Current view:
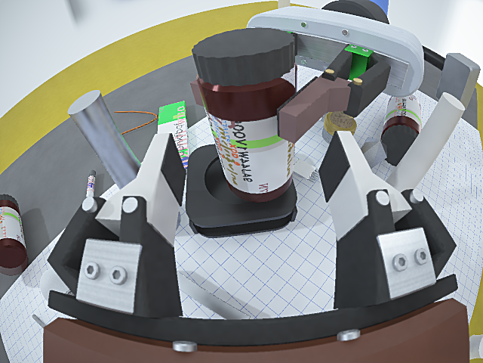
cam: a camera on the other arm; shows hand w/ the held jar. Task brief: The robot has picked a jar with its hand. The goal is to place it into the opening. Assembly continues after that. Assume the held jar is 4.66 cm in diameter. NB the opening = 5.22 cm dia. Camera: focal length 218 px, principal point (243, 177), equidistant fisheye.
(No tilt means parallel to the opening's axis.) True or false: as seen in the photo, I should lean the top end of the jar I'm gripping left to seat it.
False
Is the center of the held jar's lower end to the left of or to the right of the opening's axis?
Right
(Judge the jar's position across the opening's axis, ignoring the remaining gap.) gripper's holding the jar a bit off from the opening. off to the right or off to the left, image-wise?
to the right
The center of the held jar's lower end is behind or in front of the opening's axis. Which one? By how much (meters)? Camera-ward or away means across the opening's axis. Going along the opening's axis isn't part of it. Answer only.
0.0086 m in front
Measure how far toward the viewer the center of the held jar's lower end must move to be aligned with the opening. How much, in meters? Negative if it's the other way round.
-0.0086
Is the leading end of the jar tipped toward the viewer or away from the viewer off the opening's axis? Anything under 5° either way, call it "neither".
neither
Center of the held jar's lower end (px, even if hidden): (259, 175)
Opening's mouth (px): (237, 174)
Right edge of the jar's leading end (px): (289, 172)
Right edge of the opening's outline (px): (272, 172)
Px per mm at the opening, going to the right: 1.3
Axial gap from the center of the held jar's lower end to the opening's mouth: 0.0083 m
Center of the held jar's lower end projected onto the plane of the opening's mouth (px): (259, 182)
